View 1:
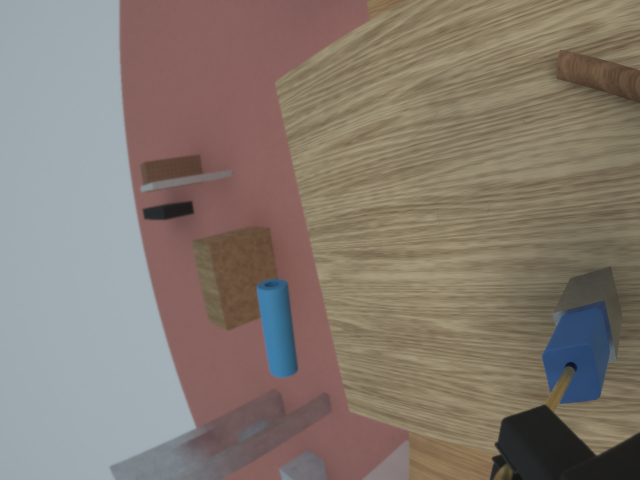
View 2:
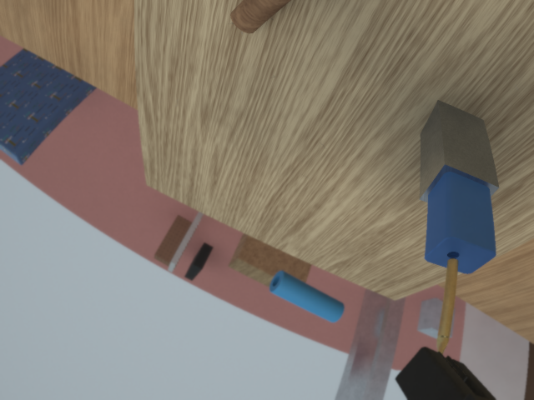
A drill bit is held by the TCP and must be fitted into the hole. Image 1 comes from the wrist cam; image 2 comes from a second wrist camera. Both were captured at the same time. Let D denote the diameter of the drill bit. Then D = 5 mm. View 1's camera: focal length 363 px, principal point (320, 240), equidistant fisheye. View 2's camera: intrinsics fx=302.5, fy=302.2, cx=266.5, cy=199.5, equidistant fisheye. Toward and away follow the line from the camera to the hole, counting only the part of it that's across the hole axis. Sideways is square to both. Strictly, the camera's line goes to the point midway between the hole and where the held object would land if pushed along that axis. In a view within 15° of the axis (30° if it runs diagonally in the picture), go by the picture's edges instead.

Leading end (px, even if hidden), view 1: (569, 370)
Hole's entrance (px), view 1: (570, 367)
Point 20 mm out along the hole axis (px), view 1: (559, 395)
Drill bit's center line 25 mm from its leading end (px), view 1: (549, 408)
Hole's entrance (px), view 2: (453, 255)
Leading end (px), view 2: (453, 260)
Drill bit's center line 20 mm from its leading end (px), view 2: (448, 305)
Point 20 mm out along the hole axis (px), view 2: (450, 298)
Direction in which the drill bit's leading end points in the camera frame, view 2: [0.33, -0.82, 0.47]
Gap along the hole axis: 3 mm
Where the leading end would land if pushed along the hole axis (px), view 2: (453, 254)
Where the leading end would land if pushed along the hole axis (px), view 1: (570, 367)
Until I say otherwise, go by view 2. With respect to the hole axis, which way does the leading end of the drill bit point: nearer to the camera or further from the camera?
Nearer
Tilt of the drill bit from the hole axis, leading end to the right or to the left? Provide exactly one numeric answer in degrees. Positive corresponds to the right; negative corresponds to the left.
2
